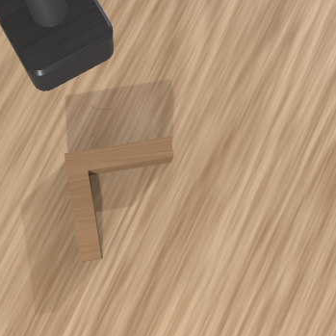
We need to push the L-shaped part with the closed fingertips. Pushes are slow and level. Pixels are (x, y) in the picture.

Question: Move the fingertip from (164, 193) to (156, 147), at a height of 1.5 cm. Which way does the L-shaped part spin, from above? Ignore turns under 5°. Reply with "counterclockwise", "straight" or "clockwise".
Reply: counterclockwise
